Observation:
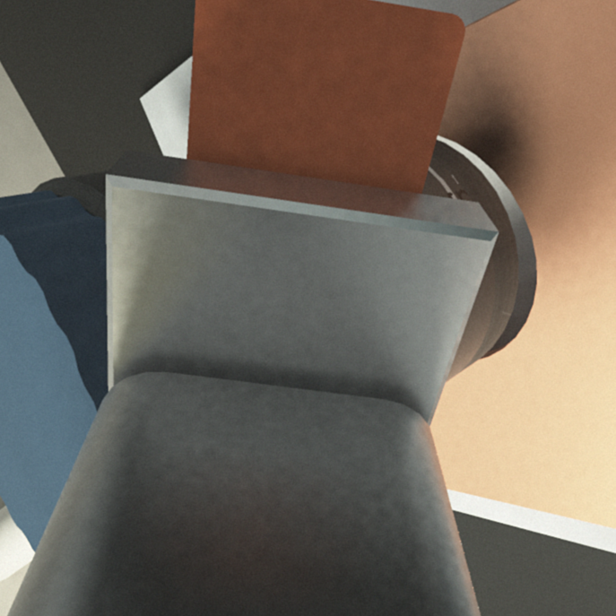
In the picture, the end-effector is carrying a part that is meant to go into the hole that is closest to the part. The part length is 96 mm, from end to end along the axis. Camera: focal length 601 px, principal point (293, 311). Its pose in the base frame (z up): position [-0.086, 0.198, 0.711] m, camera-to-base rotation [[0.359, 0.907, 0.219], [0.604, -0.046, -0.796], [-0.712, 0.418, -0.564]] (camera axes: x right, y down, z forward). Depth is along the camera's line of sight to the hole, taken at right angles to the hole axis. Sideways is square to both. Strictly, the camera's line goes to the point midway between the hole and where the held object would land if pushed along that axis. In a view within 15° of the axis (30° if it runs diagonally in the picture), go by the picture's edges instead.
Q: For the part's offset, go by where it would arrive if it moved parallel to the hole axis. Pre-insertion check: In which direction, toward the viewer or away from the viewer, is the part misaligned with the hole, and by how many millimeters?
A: Toward the viewer, 12.7 mm
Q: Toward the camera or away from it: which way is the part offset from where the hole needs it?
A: Toward
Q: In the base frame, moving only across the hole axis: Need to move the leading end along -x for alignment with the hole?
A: No
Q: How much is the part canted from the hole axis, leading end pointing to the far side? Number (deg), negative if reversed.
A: +7.6
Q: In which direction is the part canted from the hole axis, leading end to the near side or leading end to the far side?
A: Far side
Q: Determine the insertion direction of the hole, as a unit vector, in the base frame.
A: [0.00, 0.00, -1.00]
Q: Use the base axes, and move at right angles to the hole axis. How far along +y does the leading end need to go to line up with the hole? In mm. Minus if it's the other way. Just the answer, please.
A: -11.7
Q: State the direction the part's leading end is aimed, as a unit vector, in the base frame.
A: [0.14, -0.09, -0.99]
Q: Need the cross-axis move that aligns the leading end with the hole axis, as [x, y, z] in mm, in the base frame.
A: [5.0, -11.7, 0.0]
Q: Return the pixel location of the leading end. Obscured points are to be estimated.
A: (403, 258)
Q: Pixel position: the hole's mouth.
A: (419, 254)
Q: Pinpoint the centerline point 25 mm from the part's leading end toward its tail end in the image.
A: (337, 283)
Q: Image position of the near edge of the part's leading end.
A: (497, 202)
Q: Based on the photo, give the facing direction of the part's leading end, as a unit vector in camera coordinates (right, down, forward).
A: [0.70, -0.28, 0.66]
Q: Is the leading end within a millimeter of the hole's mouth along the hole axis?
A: No
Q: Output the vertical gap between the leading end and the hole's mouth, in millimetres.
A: 19.4 mm
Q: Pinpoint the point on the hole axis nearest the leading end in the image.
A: (376, 281)
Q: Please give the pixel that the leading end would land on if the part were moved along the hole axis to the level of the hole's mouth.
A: (448, 231)
